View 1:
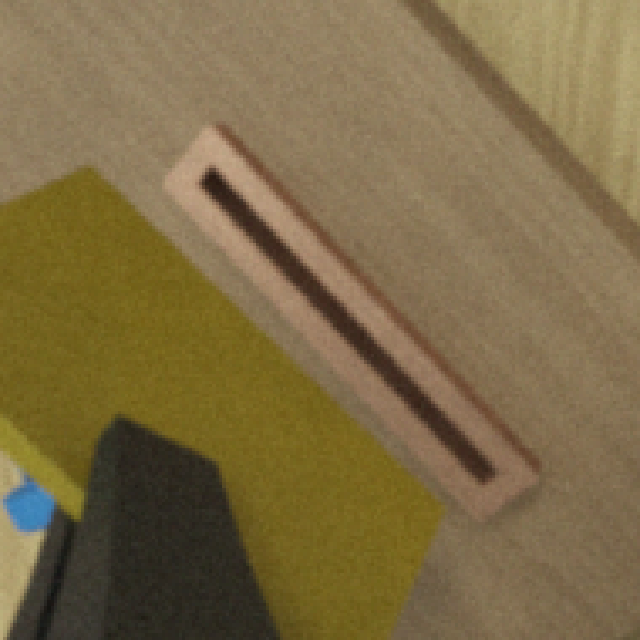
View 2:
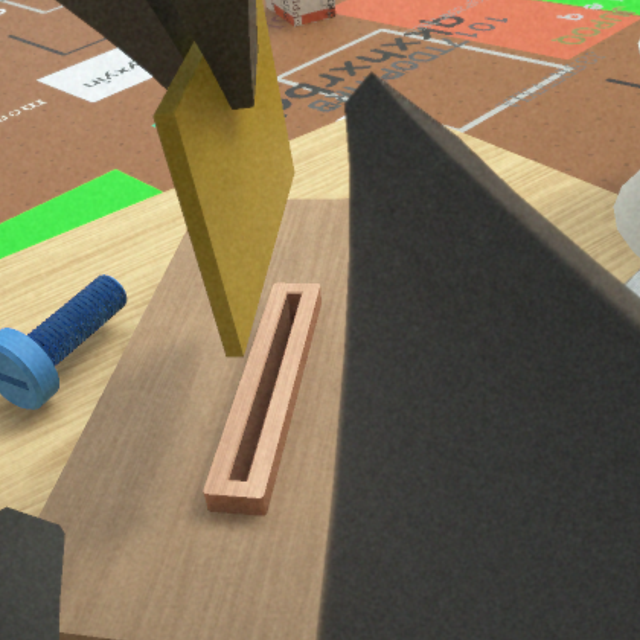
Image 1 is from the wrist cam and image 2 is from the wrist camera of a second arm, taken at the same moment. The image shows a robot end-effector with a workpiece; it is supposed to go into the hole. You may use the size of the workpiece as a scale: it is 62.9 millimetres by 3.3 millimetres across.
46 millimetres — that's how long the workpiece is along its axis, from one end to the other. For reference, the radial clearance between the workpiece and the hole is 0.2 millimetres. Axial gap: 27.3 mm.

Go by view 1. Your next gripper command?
Swing the workpiece's tail end 5° up in the image, pivoting on its leading end. Move the workpiece 0.0035 m right and 0.0047 m down in the image. Then slide it straight in.

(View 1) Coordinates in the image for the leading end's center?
(265, 346)

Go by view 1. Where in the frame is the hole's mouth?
(348, 329)

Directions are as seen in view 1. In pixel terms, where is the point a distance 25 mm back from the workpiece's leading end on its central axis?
(185, 428)

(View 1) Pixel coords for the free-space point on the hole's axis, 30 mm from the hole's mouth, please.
(283, 391)

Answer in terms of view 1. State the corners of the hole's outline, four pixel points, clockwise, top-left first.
(211, 166), (499, 474), (481, 488), (197, 184)

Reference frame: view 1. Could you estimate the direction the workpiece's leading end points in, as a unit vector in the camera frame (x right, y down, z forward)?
[0.37, -0.49, 0.79]

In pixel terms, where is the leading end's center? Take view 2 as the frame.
(265, 254)

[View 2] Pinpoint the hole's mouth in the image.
(269, 374)

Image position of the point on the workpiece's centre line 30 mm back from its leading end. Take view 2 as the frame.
(232, 114)

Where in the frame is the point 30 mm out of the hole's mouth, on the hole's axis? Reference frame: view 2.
(252, 258)

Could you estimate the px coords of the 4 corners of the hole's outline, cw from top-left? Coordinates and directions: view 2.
(287, 292), (301, 292), (246, 480), (228, 479)

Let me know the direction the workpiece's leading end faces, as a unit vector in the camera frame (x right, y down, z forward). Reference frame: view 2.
[0.21, 0.70, 0.68]

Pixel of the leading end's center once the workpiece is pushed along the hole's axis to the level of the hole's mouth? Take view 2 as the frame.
(279, 358)

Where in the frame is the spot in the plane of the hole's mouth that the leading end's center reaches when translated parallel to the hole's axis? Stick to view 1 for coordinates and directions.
(327, 297)

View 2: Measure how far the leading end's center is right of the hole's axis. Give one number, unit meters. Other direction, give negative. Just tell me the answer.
0.0027
